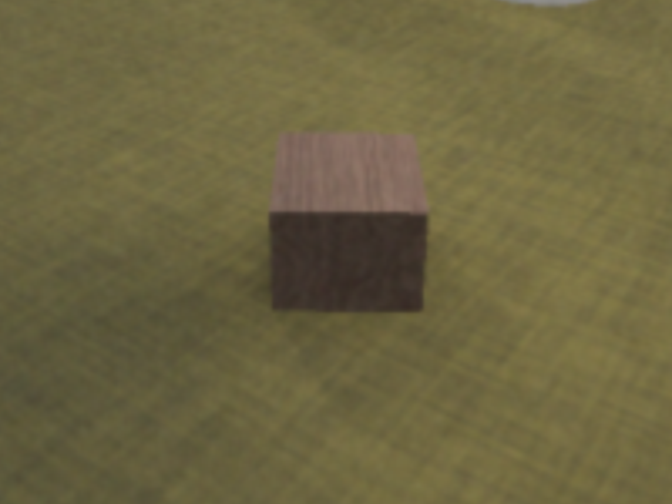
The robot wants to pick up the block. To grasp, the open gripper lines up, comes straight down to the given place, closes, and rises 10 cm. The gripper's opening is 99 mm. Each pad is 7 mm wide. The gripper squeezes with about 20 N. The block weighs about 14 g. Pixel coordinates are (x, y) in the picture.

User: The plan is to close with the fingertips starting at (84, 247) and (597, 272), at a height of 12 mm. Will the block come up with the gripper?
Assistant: Yes
